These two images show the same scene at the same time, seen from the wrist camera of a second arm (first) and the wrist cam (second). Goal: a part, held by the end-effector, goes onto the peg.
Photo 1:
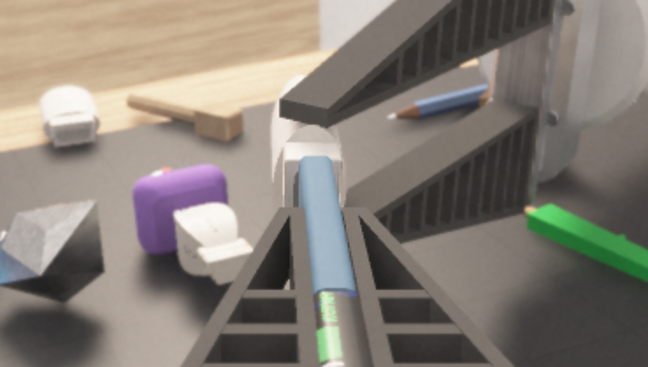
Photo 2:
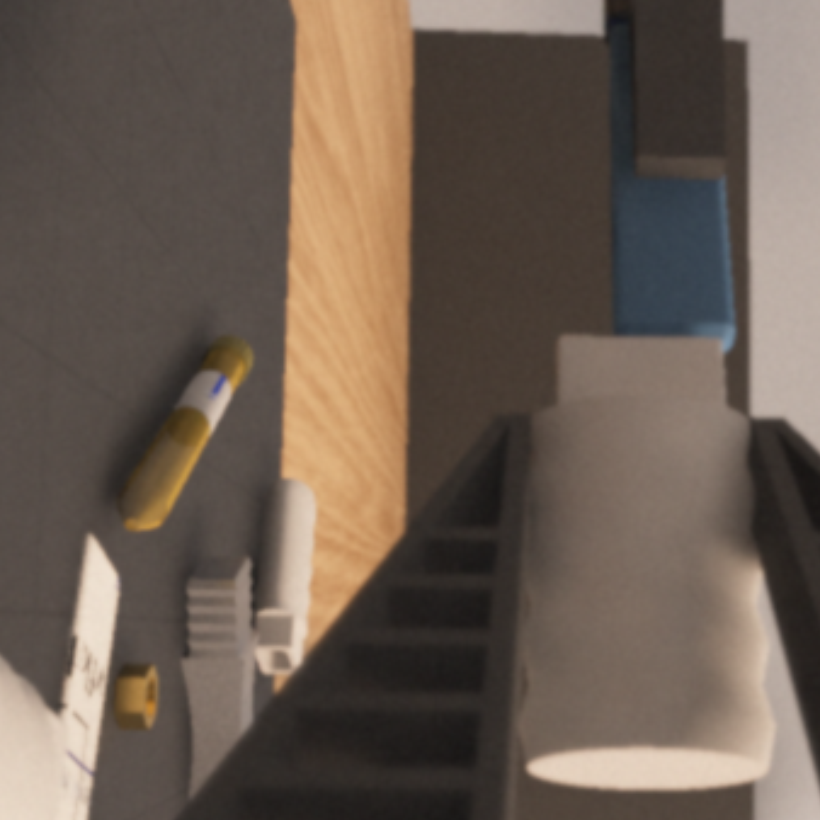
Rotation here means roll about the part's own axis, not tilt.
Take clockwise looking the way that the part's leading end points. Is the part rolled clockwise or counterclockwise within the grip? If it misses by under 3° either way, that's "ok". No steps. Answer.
ok

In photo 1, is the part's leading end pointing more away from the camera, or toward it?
toward
